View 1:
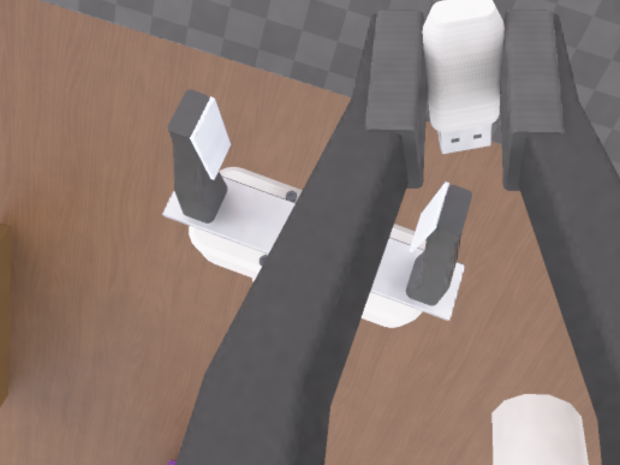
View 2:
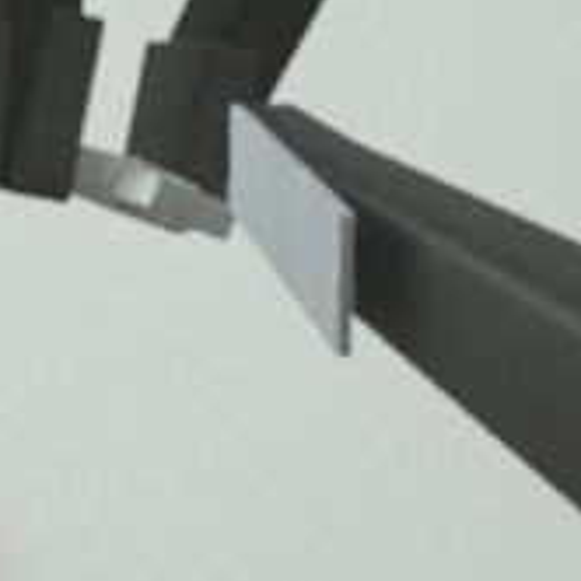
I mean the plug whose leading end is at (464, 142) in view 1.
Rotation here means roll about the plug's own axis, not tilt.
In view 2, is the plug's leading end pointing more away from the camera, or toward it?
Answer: Toward
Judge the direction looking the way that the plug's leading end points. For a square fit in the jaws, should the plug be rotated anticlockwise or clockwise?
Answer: Clockwise
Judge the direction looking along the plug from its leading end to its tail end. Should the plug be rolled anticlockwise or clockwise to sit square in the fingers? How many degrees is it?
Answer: 12 degrees anticlockwise
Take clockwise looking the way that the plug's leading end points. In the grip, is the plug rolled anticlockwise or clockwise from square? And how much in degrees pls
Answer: 12 degrees anticlockwise
